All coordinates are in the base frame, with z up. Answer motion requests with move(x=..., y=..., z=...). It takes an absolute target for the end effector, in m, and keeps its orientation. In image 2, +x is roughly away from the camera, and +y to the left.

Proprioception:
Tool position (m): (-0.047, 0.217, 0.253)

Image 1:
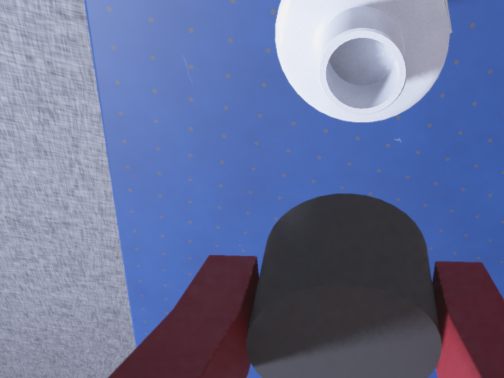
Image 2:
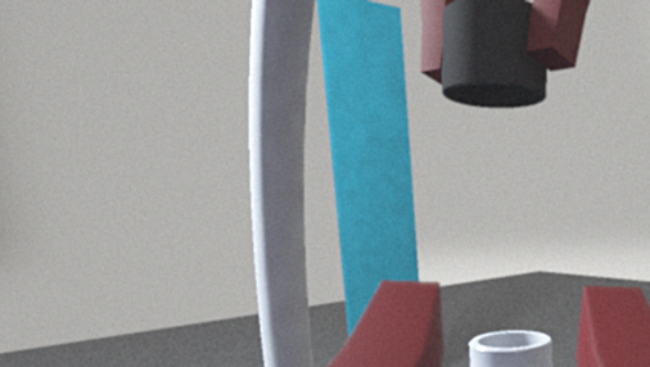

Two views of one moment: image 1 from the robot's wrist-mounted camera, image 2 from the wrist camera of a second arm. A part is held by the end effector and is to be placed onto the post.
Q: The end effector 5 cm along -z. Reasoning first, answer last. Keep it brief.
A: Now at (-0.047, 0.217, 0.253)
Move by (0.000, 0.000, -0.050)
x: -0.047 + 0.000 = -0.047
y: 0.217 + 0.000 = 0.217
z: 0.253 - 0.050 = 0.203
Answer: move(x=-0.047, y=0.217, z=0.203)
